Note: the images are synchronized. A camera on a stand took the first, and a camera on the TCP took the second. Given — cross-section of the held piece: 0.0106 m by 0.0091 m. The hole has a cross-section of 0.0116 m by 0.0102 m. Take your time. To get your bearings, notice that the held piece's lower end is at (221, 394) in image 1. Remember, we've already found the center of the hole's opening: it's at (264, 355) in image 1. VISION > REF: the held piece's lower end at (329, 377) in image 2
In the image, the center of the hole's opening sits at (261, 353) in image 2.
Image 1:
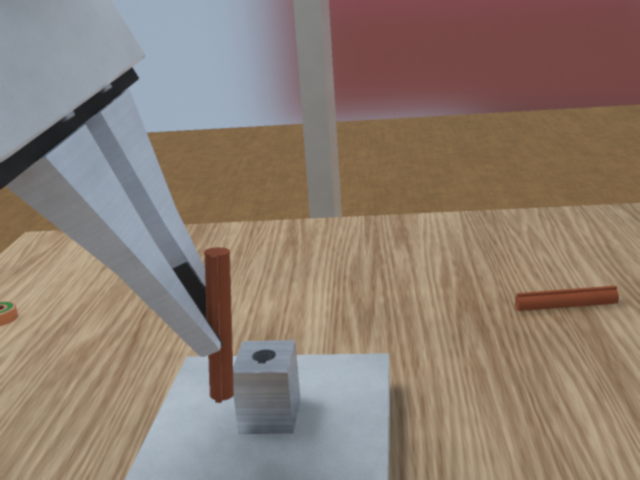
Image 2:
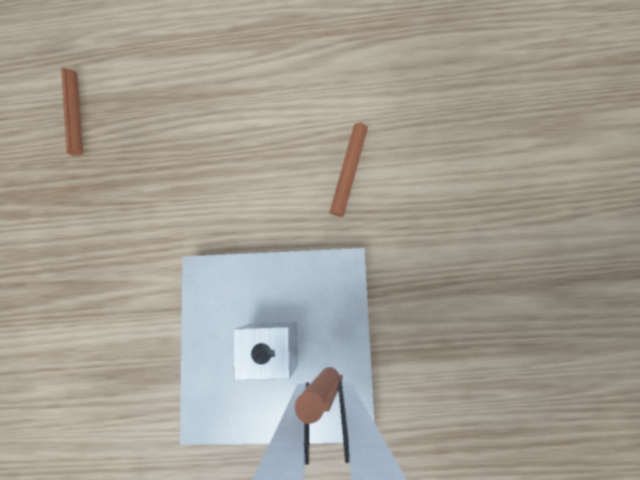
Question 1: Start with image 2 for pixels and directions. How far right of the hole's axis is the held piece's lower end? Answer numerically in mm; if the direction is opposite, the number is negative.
+31.8
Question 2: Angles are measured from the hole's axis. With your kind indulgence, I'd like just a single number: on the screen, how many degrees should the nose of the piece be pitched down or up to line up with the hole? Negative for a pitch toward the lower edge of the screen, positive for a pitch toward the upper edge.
+4°
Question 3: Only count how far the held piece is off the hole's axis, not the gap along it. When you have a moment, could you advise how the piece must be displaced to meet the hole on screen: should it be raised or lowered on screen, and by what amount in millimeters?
Raised, 9.8 mm
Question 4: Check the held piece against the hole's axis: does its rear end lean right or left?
Left
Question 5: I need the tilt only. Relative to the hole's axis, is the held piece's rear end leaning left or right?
Left
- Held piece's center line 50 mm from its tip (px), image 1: (217, 270)
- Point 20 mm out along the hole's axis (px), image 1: (259, 312)
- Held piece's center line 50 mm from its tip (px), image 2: (312, 402)
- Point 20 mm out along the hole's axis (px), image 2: (250, 362)
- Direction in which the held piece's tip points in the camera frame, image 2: [0.13, 0.21, 0.97]
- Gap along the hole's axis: 1.3 mm
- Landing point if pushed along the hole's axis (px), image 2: (329, 376)
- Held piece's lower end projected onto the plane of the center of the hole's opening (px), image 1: (222, 397)
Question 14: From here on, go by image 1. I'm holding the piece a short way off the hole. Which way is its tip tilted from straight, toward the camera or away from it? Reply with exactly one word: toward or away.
toward
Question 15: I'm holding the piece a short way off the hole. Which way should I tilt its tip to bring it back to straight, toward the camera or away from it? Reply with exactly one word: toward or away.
away
